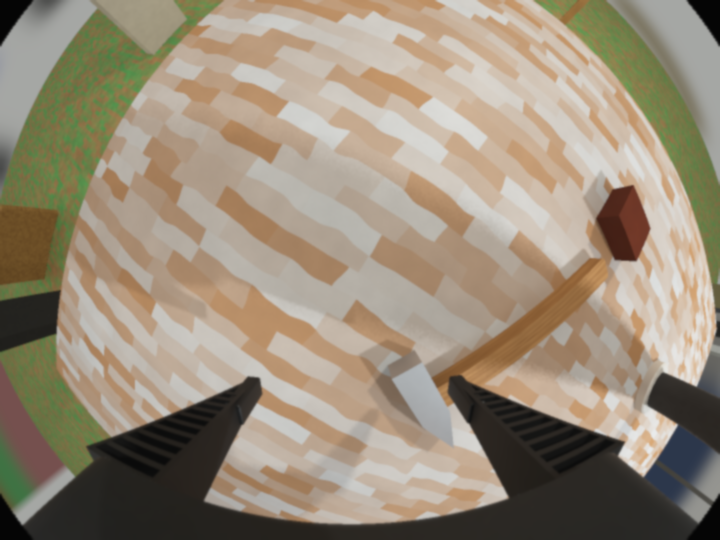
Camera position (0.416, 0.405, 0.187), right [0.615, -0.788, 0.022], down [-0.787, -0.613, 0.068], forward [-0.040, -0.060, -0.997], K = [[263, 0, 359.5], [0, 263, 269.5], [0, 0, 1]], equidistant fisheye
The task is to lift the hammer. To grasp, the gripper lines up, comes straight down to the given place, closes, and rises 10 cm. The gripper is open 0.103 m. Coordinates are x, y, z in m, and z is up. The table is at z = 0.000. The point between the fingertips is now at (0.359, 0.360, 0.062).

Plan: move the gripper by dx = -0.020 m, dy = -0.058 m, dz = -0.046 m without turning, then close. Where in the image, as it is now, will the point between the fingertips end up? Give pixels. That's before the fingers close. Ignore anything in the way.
(398, 414)

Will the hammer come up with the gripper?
Yes.

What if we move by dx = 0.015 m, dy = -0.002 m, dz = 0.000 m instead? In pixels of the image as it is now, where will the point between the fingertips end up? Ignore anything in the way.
(376, 372)

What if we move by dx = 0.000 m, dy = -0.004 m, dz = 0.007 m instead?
(362, 400)

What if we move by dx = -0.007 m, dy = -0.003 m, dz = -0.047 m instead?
(352, 366)

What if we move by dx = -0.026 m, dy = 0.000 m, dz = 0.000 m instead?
(326, 420)
